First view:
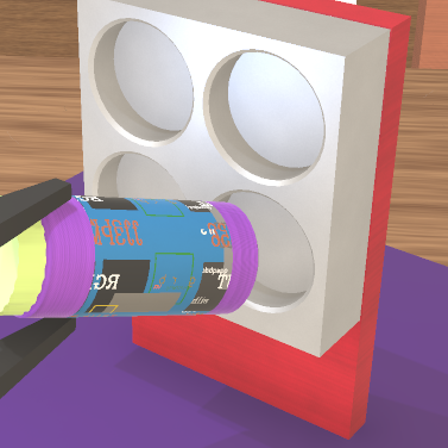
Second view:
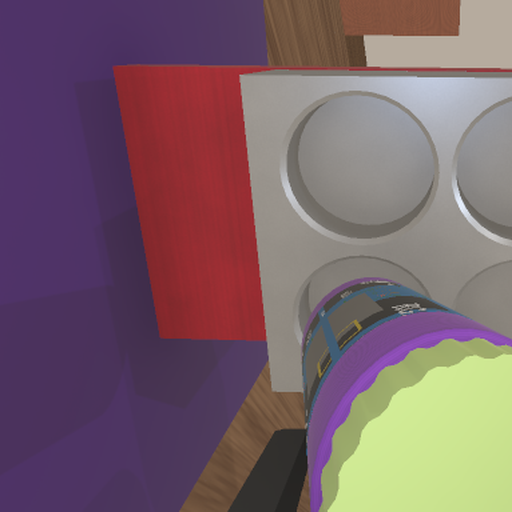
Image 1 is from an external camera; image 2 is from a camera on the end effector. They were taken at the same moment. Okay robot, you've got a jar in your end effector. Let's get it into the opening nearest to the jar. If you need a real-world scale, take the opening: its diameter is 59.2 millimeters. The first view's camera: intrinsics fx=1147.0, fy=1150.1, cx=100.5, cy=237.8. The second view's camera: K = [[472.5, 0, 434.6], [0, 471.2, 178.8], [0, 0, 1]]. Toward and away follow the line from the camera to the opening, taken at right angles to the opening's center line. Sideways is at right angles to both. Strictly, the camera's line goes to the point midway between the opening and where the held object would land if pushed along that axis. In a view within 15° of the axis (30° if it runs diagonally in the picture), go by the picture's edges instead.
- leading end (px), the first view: (225, 258)
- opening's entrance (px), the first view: (255, 252)
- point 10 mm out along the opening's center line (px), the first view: (243, 261)
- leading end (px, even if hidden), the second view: (368, 342)
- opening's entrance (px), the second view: (364, 322)
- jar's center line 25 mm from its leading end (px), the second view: (379, 358)
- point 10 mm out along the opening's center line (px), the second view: (360, 335)
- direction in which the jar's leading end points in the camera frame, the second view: [-0.28, 0.10, 0.95]
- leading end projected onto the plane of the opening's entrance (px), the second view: (376, 314)
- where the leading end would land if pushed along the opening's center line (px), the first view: (249, 240)
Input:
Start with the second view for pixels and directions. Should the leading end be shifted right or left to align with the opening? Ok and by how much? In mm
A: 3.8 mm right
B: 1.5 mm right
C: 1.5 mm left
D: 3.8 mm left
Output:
D
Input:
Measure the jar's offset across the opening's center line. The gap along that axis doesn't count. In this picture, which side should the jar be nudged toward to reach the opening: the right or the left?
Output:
It should be nudged toward the left.
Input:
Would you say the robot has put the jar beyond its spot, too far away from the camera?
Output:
No
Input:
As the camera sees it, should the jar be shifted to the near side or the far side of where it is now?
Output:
the far side
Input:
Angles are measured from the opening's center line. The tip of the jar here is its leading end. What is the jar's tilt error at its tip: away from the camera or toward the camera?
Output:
The tip is off by 26° away from the camera.
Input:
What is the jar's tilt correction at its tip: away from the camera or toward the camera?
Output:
The tip needs 26° toward the camera.
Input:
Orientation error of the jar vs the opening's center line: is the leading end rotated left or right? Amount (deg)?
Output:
11° left
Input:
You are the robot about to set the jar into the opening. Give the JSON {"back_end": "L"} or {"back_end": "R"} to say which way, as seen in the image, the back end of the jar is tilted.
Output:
{"back_end": "R"}
